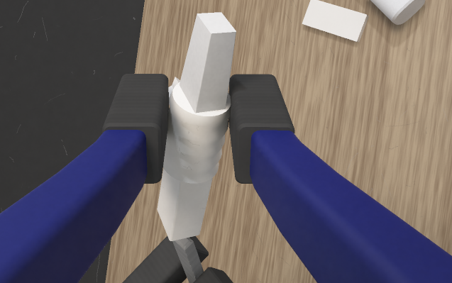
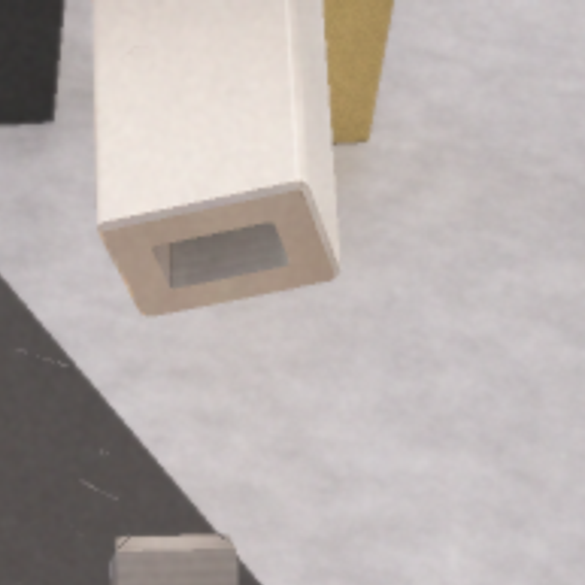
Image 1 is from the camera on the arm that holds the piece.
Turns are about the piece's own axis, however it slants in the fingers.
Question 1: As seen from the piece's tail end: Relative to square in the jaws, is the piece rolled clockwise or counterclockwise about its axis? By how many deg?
counterclockwise, 21°
